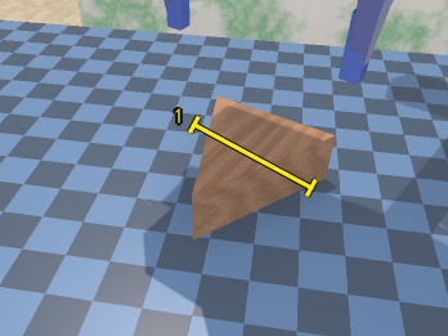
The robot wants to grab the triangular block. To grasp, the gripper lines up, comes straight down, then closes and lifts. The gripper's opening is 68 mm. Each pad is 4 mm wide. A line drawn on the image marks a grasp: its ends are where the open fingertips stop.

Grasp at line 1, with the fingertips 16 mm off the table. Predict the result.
It's held firmly, and lifts cleanly.
